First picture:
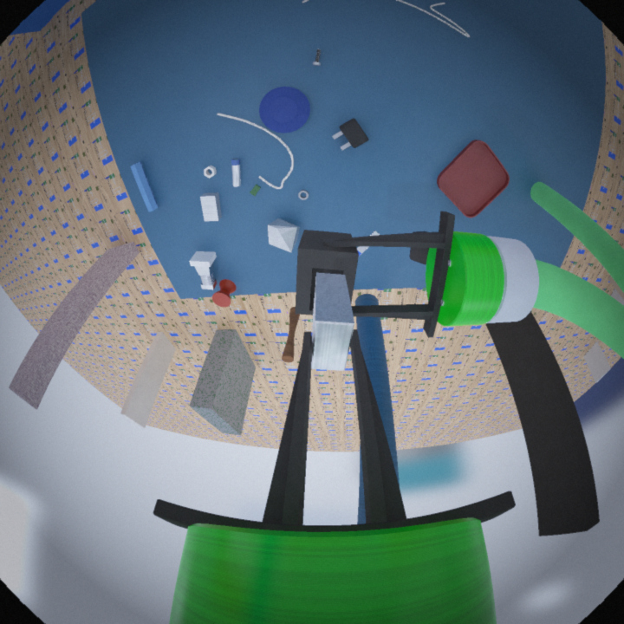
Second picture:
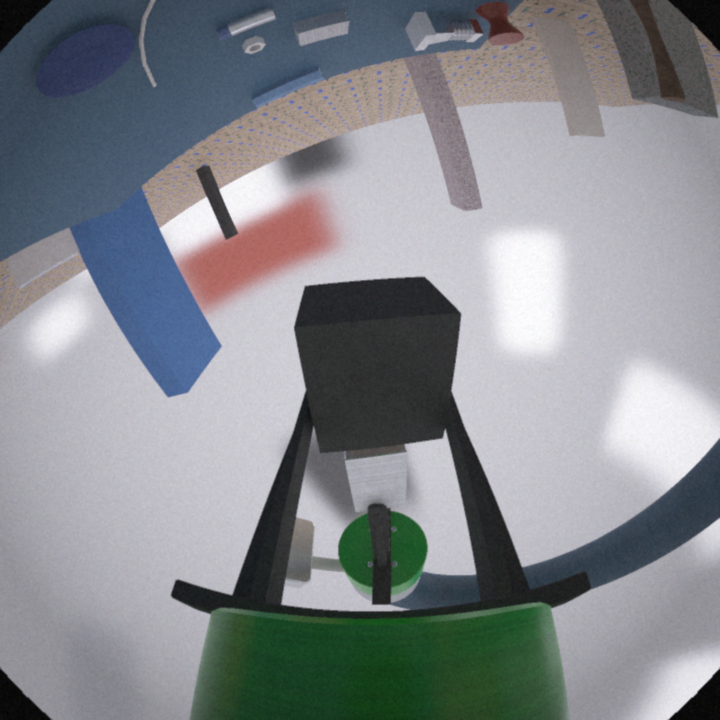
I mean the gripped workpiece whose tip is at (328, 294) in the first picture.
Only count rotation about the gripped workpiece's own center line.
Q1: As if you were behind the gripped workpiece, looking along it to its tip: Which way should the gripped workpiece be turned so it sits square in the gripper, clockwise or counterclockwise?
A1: counterclockwise
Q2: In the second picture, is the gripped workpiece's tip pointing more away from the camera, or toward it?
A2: toward
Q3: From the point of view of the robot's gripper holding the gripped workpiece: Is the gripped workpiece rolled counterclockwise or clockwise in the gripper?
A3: clockwise
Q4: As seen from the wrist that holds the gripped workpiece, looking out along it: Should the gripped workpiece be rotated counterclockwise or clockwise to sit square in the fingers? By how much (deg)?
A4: 8° counterclockwise
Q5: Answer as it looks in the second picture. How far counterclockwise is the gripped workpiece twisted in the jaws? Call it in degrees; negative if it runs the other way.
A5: 8
